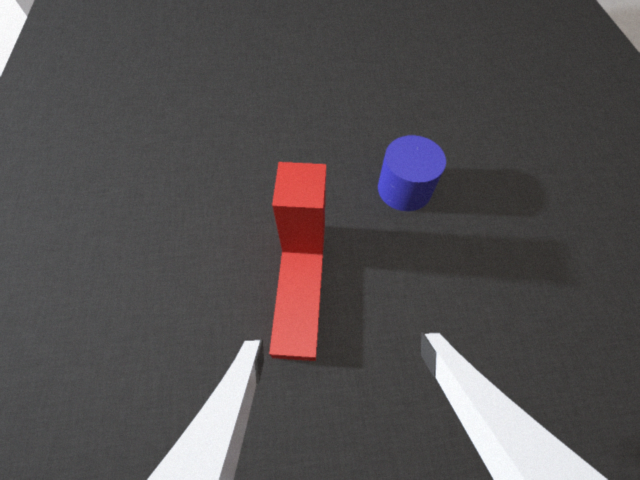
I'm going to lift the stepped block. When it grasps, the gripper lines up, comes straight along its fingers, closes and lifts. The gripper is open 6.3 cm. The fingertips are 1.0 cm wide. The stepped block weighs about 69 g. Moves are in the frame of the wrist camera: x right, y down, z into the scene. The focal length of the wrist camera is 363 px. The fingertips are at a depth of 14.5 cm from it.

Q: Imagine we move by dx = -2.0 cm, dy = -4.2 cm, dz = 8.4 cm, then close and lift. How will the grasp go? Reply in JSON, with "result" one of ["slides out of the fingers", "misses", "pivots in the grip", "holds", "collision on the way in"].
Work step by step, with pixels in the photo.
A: Open fingertips: [251, 243] and [351, 240]
Their height above the table: 2.6 cm
Way in: clear.
The fingers overlap it by 1.0 cm from their tips.
Width at the pads: 2.6 cm
Once gripped, the pads press on it head-on.
Weight: about 69 g
Center of mass: [301, 243]
The pads can hold that.
Answer: {"result": "holds"}
